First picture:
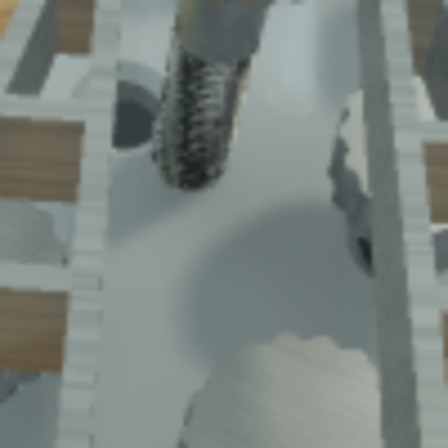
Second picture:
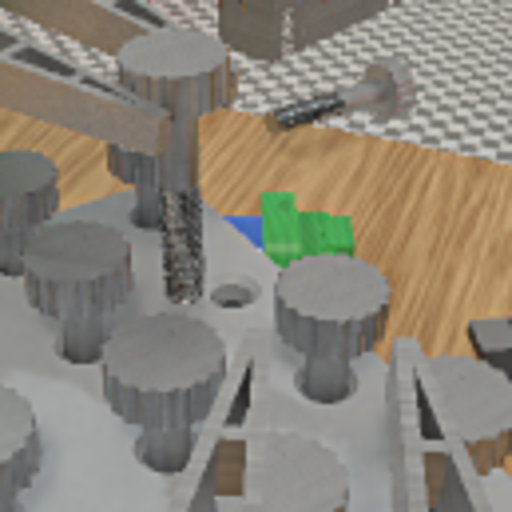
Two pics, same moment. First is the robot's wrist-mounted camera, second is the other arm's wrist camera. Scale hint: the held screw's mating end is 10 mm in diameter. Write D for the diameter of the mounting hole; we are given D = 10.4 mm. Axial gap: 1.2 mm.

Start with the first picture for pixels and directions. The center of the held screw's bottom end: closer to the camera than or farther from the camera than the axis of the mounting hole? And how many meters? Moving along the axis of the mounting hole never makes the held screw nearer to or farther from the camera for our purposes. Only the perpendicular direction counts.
0.0074 m closer

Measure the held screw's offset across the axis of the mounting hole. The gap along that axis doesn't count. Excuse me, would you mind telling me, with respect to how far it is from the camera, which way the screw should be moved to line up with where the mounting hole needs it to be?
Farther from the camera

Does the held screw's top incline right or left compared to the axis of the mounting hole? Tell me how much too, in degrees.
2° right

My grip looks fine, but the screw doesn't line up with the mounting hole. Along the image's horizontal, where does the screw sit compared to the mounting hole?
To the right of it.

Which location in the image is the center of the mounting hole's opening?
(123, 107)

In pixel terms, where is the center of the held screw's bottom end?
(188, 160)

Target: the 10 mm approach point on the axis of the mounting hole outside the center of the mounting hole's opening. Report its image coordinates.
(126, 68)

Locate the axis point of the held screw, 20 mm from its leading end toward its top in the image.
(206, 80)

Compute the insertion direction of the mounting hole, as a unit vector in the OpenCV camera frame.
[-0.04, 0.63, 0.78]

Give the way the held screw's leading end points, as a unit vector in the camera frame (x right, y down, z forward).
[-0.07, 0.63, 0.78]

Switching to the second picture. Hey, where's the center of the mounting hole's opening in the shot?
(231, 290)

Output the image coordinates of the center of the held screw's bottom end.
(185, 292)

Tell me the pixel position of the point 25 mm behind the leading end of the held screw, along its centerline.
(180, 205)

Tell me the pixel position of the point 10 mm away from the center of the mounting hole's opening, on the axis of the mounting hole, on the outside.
(231, 256)

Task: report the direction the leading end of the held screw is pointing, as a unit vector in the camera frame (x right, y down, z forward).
[0.01, 0.75, 0.66]

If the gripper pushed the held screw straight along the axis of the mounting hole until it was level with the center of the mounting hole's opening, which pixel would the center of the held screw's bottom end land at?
(185, 297)

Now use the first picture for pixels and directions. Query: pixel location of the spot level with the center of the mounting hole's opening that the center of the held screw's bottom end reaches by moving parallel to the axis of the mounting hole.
(187, 164)
